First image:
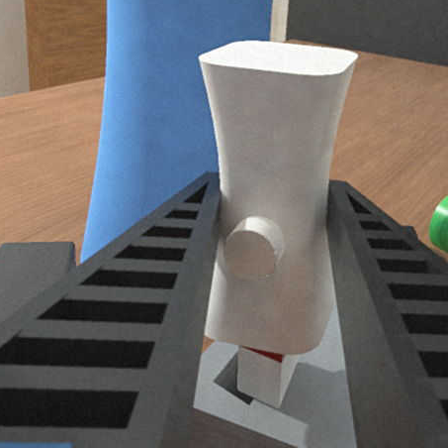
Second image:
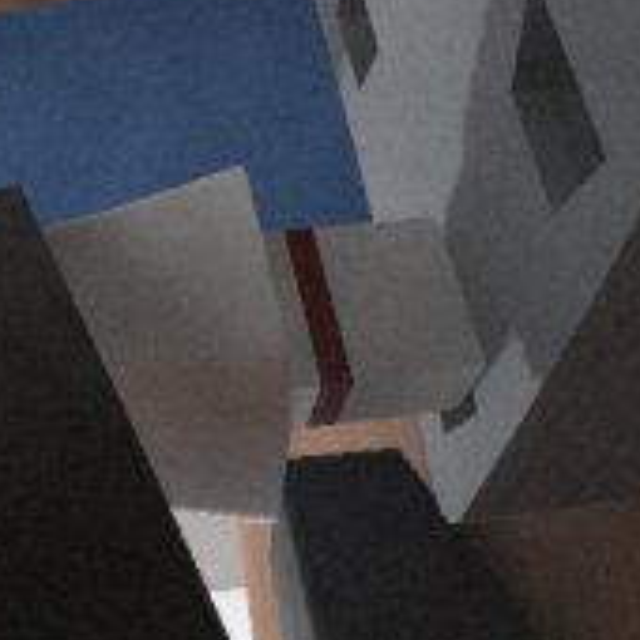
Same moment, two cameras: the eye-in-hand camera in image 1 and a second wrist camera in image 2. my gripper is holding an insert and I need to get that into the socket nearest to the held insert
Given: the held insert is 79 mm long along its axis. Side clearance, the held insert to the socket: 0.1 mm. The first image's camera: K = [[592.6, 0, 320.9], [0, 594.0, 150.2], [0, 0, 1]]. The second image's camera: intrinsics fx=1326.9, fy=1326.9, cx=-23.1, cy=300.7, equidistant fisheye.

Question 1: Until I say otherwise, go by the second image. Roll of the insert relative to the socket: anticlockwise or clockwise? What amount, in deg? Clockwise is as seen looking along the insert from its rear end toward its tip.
Anticlockwise, 8°

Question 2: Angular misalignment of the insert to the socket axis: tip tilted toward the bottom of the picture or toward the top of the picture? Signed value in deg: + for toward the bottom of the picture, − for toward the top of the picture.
-2

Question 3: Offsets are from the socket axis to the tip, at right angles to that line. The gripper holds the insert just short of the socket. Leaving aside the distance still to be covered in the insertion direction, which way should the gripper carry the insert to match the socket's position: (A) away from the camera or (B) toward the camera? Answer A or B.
A

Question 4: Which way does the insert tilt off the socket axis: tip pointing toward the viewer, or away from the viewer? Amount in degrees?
Toward, 1°
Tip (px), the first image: (267, 378)
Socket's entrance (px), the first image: (246, 372)
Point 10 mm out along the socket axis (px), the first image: (248, 338)
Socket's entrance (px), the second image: (444, 354)
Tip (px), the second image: (452, 324)
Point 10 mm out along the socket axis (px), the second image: (351, 362)
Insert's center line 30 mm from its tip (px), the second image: (156, 356)
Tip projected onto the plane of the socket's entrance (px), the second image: (456, 323)
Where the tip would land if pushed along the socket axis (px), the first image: (267, 379)
